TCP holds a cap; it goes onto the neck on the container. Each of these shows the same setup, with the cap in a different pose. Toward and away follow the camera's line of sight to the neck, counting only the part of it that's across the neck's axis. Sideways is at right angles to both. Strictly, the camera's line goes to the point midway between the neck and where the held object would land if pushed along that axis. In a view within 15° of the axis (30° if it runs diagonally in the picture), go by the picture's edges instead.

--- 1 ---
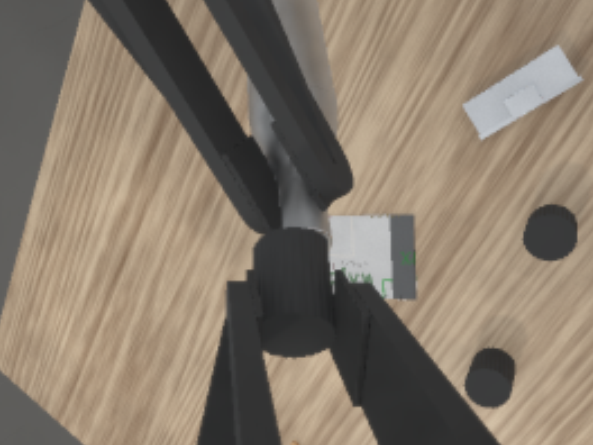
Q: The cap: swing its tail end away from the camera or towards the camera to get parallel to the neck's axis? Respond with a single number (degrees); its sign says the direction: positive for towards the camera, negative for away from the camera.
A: 0
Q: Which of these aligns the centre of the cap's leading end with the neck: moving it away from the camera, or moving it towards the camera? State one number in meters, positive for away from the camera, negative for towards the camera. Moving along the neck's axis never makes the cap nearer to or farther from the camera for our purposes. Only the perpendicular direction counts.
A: 0.0010
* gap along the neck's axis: 0.0024 m

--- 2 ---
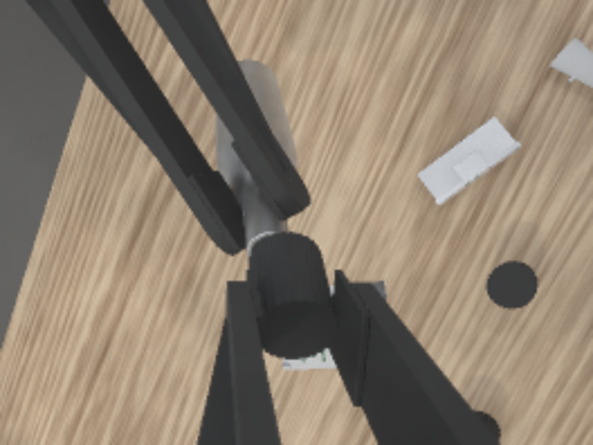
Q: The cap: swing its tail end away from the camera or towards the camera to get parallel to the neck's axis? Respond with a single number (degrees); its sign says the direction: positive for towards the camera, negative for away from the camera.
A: 2
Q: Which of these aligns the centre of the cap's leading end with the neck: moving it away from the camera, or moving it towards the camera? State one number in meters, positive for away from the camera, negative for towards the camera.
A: 0.0025
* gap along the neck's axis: 0.0084 m

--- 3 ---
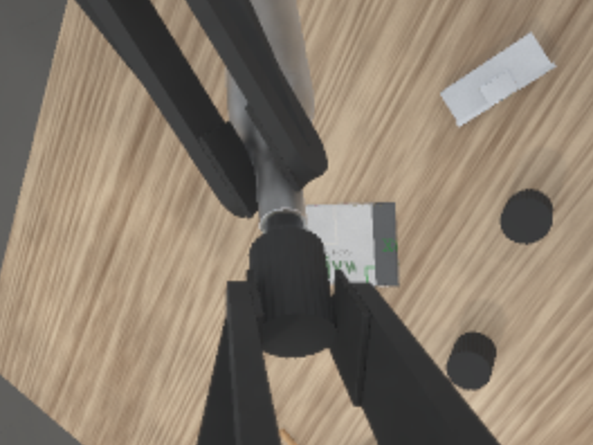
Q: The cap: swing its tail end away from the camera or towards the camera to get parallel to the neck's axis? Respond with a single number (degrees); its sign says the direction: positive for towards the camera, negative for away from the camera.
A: 0
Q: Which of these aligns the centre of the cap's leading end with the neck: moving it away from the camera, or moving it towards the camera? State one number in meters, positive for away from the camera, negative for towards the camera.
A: 0.0000
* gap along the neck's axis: 0.0088 m

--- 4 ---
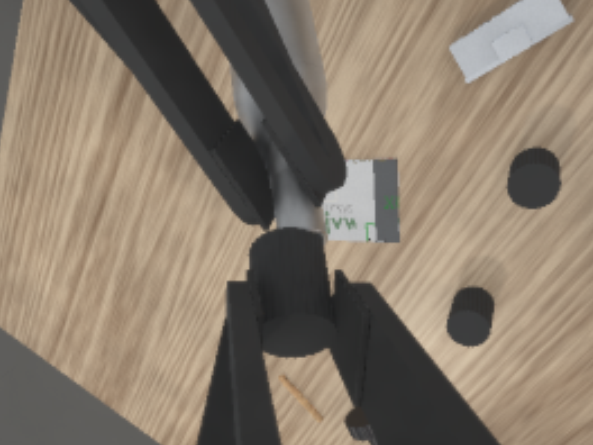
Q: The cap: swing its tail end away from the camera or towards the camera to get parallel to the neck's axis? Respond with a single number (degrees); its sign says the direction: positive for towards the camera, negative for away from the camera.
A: -10
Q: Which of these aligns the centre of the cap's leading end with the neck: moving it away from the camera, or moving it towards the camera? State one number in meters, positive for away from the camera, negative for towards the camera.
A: -0.0001
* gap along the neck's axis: 0.0018 m

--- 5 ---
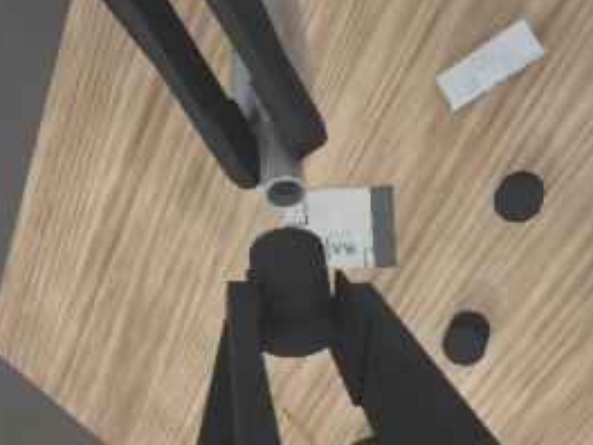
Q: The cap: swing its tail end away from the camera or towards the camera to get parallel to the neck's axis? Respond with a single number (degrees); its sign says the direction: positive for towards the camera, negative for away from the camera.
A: 0
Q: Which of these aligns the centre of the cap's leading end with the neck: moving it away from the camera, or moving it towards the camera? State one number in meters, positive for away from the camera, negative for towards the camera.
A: 0.0017
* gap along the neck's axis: 0.0217 m

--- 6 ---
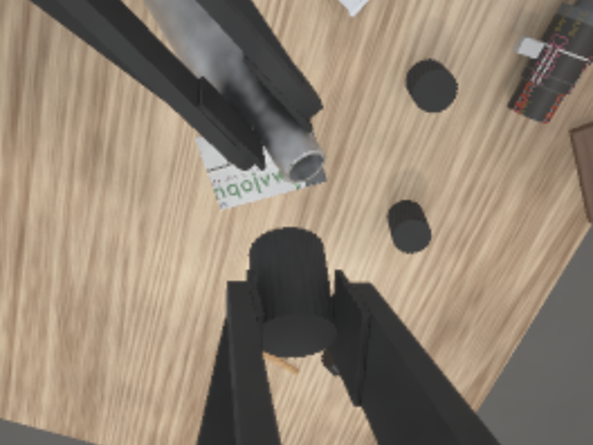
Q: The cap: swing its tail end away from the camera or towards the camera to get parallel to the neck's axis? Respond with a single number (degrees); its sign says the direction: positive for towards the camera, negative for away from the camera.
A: -19
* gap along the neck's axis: 0.0184 m

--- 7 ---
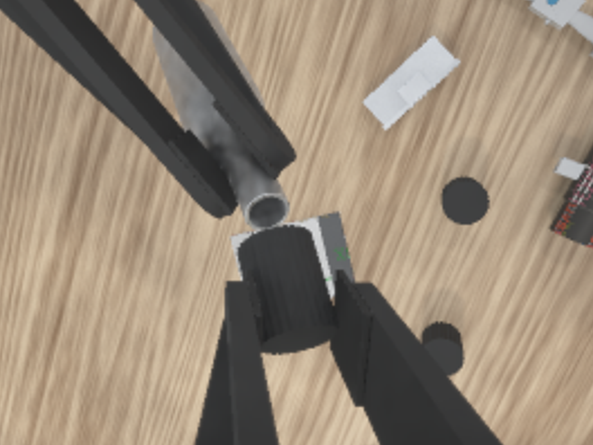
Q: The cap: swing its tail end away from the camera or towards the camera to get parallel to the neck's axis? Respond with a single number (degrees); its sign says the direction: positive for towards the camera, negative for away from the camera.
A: 19
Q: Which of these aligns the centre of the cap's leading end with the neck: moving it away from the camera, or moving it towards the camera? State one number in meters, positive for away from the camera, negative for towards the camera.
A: 0.0015
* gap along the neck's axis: 0.0129 m

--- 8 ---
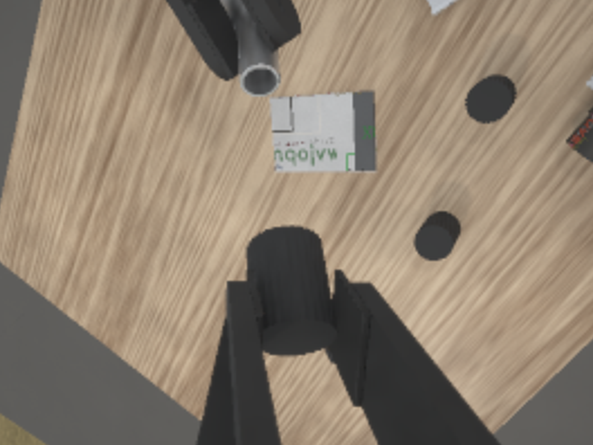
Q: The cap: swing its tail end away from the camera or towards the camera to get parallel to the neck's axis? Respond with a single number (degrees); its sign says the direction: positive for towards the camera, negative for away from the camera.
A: 0
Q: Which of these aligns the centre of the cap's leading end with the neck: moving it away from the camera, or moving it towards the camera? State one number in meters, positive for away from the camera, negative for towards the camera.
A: -0.0005
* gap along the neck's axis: 0.0594 m
